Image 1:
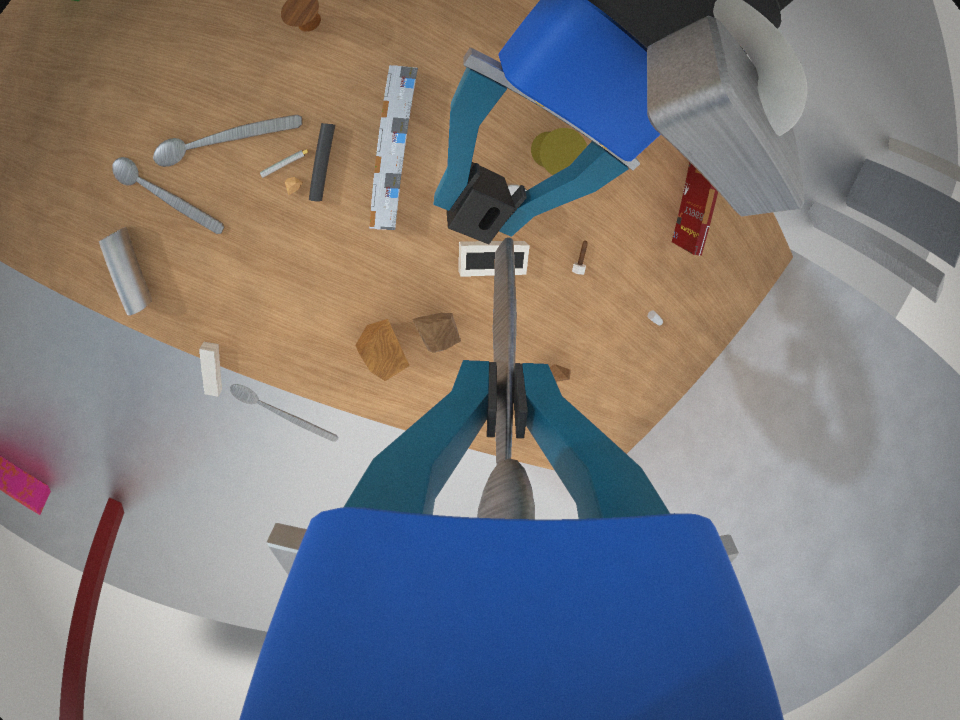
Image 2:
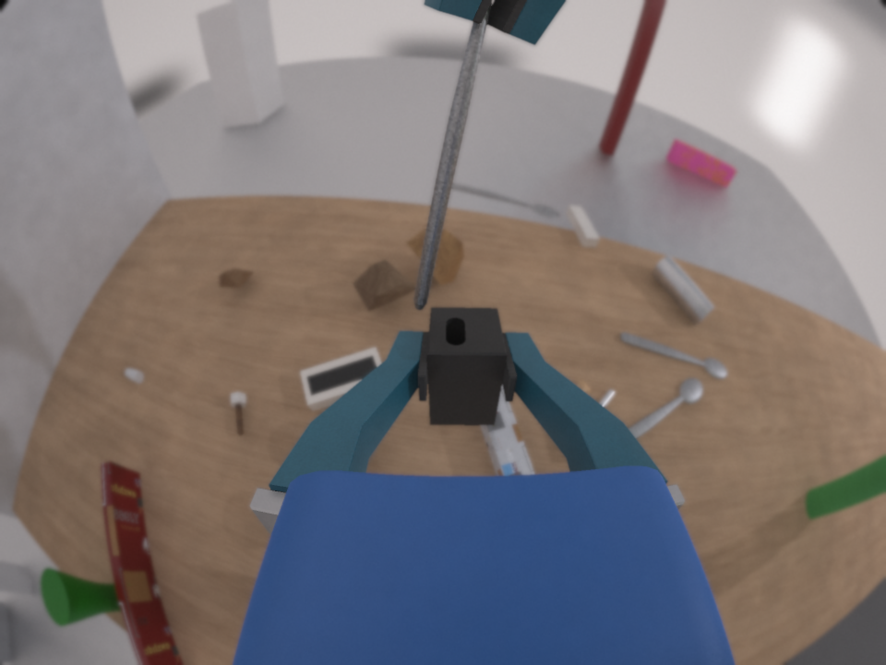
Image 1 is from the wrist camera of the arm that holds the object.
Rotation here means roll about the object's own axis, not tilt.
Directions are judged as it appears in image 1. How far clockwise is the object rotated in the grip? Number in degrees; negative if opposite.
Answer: 31
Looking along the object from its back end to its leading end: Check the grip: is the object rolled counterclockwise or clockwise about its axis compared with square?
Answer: clockwise
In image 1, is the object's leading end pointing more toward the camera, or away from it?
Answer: away
